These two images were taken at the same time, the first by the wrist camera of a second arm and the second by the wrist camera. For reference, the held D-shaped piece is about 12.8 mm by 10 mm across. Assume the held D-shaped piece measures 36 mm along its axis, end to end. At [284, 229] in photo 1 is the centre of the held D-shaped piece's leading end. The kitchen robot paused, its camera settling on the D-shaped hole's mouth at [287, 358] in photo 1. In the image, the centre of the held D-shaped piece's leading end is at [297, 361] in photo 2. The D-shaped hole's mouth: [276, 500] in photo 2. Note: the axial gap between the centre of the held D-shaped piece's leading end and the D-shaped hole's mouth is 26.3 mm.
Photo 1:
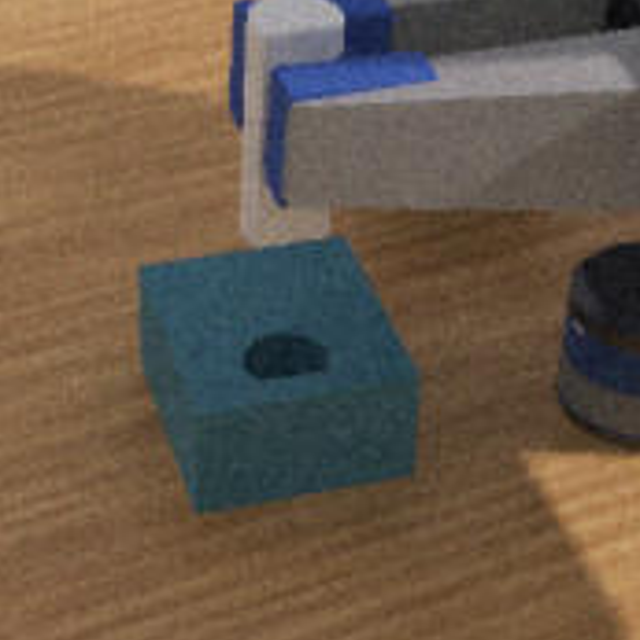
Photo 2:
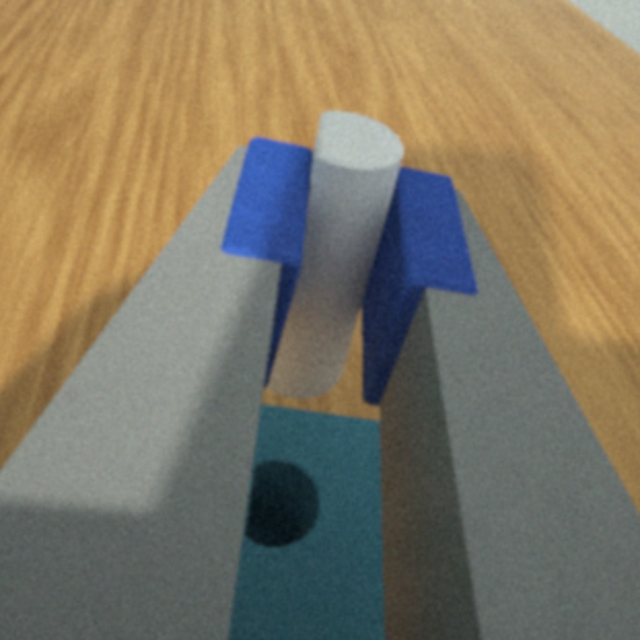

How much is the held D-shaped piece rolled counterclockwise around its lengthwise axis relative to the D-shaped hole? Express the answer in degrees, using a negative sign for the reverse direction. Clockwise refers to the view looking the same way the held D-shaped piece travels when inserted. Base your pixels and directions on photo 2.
1
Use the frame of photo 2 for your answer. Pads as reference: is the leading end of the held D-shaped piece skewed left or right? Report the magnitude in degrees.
Right, 2°
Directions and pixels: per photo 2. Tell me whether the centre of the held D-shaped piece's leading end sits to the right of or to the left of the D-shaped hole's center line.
Left
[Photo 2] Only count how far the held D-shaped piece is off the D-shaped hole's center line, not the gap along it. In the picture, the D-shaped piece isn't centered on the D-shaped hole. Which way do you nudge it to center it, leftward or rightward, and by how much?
Rightward, 3.3 mm
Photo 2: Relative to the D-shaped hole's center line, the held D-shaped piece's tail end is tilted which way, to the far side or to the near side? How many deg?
Near side, 1°
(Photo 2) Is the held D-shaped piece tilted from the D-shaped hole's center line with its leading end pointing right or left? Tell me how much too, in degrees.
Right, 3°
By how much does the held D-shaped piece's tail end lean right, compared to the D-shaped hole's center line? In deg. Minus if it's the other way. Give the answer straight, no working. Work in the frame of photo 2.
-3
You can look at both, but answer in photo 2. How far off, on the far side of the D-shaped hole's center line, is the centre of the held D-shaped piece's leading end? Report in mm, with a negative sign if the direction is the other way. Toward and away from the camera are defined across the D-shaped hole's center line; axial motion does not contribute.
1.3
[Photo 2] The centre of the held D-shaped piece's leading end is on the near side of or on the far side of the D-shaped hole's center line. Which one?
Far side
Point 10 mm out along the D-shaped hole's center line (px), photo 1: [288, 306]
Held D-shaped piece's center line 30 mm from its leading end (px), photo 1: [293, 53]
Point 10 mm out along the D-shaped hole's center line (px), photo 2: [291, 456]
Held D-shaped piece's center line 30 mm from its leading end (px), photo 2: [340, 180]
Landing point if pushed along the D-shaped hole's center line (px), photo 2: [258, 486]
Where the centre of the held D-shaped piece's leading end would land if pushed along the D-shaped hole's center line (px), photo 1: [280, 372]
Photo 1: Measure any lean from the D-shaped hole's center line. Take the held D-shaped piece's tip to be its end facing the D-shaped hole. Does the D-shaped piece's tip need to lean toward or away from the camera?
It needs to lean toward the camera.
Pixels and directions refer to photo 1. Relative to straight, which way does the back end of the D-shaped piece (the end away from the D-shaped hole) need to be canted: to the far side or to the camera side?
Far side
